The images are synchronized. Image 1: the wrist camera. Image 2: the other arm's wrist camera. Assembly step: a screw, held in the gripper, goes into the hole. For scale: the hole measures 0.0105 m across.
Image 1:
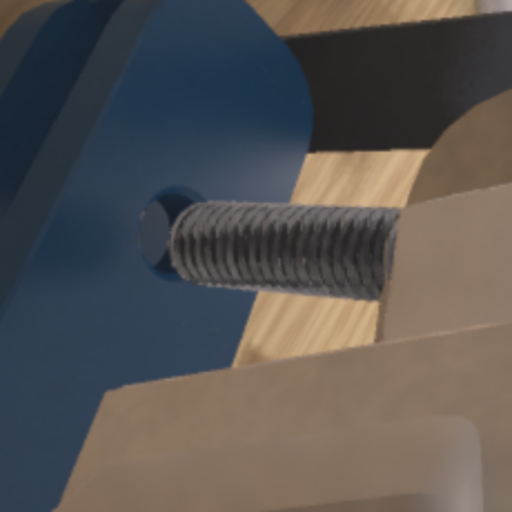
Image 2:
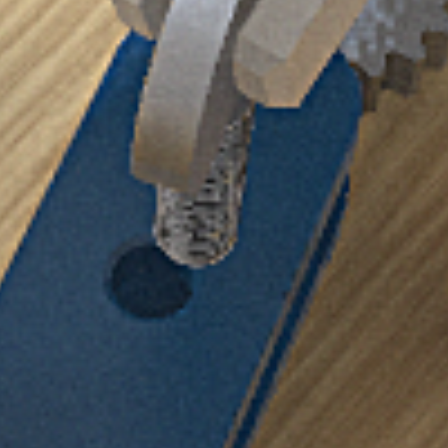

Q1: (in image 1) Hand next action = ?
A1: Swing the screw's rear end 2 degrees to the far side, pivoting on its tip. Shift the screw 1 mm toward the top of the picture and 5 mm to the far side. Then guide it straight in.
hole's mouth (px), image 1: (179, 233)
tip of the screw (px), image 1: (201, 242)
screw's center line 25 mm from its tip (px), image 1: (377, 254)
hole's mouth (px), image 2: (152, 277)
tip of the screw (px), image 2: (195, 232)
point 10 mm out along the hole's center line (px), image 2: (152, 238)
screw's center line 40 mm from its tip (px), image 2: (216, 35)
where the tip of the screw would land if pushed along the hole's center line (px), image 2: (194, 268)
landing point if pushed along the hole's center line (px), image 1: (144, 241)
